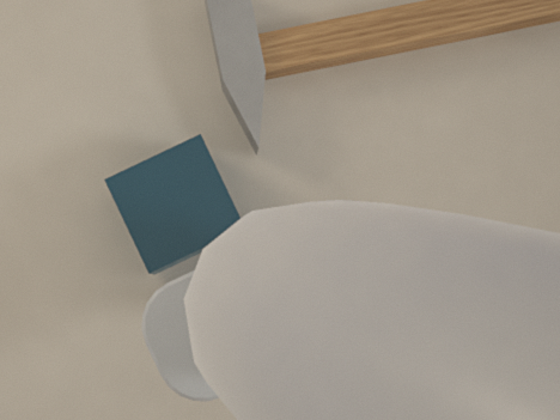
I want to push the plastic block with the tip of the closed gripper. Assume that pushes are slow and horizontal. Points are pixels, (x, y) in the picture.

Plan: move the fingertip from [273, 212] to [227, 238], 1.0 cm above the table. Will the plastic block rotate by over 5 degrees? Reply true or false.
true

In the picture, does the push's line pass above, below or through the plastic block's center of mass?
Below it

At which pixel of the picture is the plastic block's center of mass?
[176, 207]

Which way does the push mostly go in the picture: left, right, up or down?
left
